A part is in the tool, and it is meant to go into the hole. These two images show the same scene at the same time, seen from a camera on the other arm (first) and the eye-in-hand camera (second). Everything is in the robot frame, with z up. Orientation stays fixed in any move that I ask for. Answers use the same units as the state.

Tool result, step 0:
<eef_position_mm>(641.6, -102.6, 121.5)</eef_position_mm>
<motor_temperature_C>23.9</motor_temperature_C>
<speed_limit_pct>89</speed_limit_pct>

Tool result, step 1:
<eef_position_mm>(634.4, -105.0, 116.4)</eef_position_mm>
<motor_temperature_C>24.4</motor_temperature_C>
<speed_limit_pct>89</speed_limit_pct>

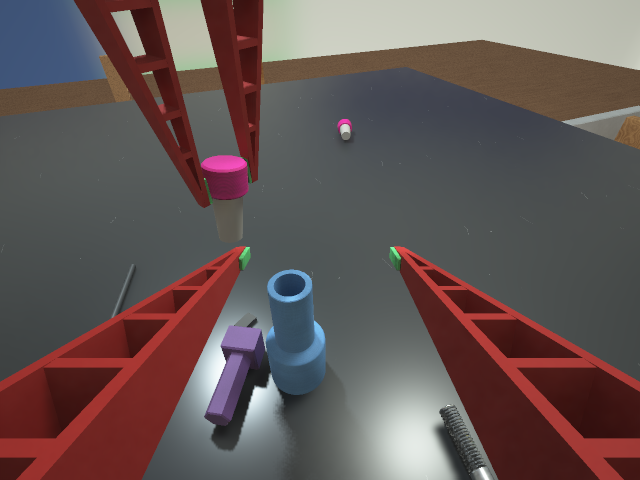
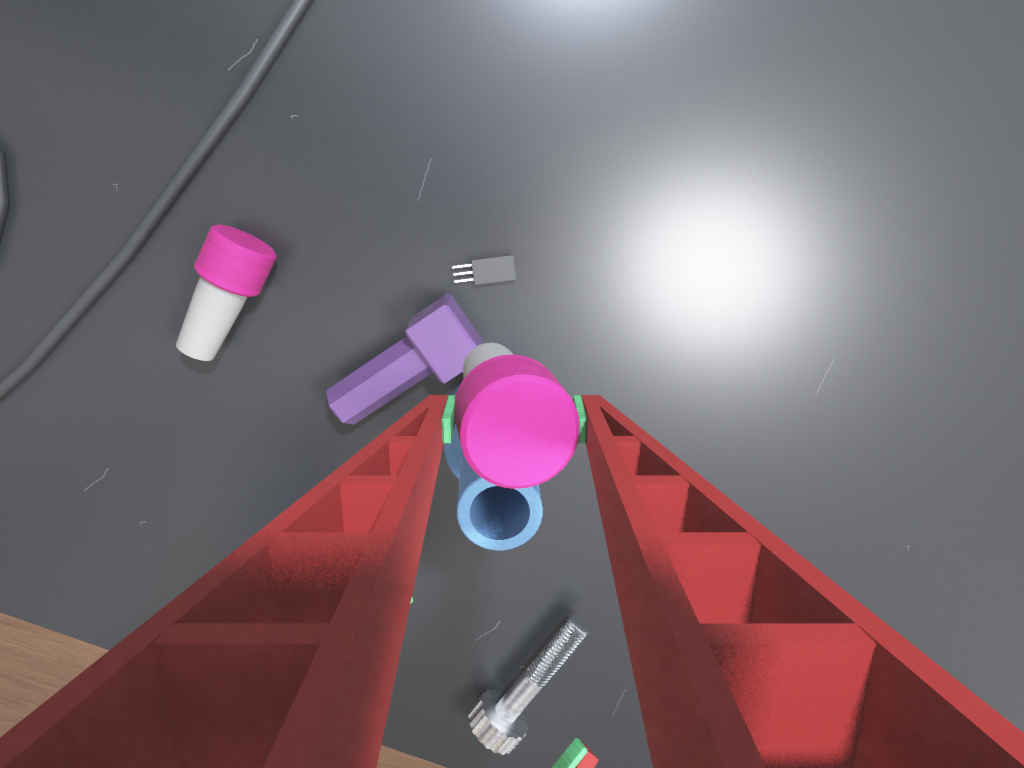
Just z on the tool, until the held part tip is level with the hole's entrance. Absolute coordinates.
(634.4, -105.0, 105.7)
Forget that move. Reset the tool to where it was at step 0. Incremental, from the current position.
(7.2, 2.4, 5.1)
